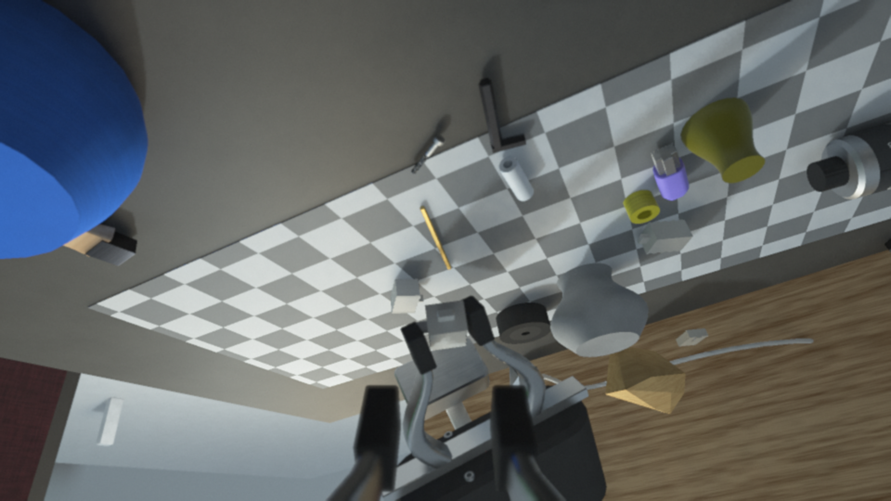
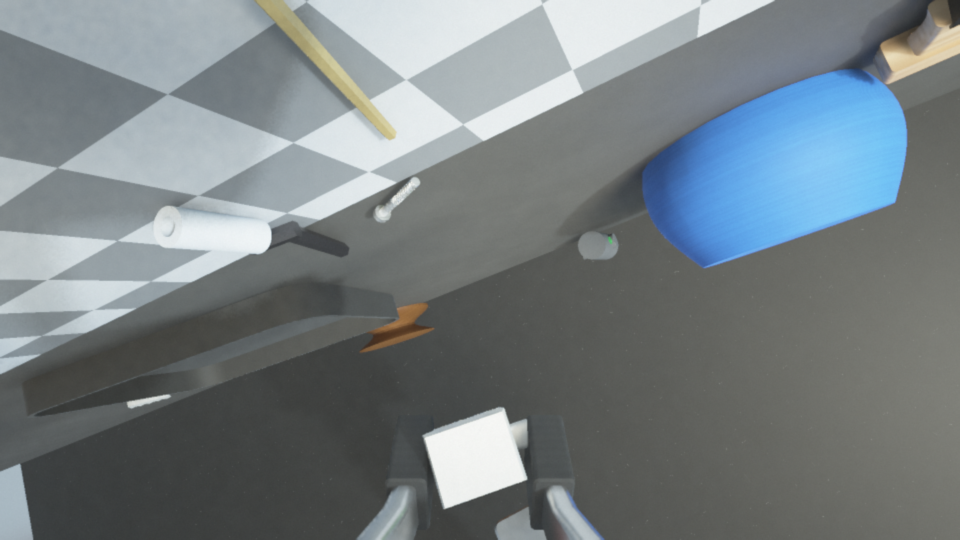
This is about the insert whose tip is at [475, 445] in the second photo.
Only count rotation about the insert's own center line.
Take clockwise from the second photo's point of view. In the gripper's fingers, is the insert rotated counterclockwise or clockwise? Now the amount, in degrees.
18° counterclockwise
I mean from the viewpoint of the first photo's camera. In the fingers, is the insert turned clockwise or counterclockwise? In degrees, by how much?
18° clockwise
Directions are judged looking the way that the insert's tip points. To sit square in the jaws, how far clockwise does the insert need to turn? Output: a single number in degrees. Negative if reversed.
+18
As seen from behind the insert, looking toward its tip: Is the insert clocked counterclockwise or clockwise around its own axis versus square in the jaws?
Counterclockwise
